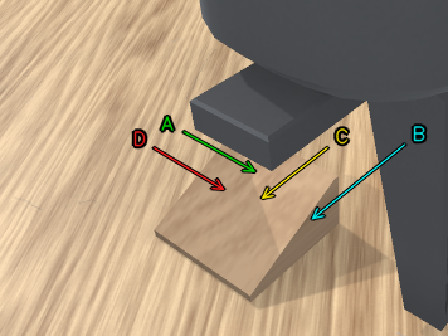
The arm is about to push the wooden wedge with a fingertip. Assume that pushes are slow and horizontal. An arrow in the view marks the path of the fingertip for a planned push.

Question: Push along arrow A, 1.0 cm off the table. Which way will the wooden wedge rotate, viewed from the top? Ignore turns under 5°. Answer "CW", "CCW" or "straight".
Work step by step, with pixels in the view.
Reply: The push goes from (183, 131) to (254, 171).
In the view, it goes mostly right.
The center of mass is at (257, 204). Projected to the push's height, it's at (256, 200).
The push's line passes above the center of mass.
Pushing right, above the center of mass, turns it clockwise.
Answer: CW
